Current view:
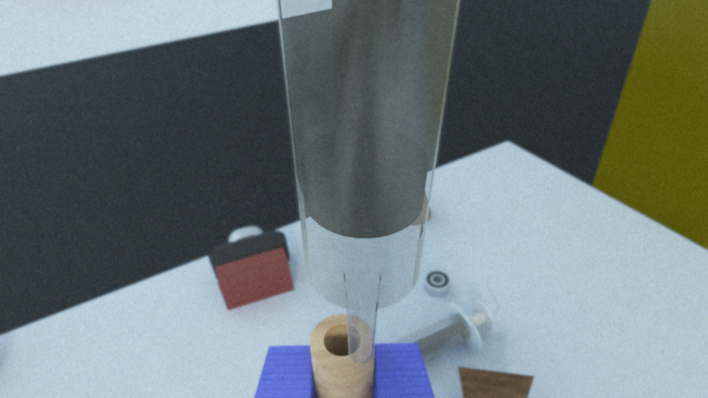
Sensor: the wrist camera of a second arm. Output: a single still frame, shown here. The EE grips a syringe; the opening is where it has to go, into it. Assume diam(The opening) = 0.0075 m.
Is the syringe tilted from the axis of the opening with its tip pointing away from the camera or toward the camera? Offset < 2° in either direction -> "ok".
away

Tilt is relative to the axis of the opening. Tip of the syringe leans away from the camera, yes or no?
Yes

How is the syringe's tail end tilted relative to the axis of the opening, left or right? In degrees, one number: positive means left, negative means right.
-1

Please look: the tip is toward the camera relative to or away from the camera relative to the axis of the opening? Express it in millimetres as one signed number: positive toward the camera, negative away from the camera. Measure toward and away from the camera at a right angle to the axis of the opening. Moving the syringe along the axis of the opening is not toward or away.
5.1

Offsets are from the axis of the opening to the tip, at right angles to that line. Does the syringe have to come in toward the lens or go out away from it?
out
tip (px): (360, 352)
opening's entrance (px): (342, 339)
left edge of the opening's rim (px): (323, 340)
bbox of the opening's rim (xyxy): [323, 324, 361, 356]
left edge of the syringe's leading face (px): (348, 352)
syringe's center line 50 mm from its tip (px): (365, 108)
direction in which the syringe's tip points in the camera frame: [0.00, 0.77, 0.64]
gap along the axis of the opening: 3.1 mm
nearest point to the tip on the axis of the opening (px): (341, 329)
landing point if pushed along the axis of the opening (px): (360, 362)
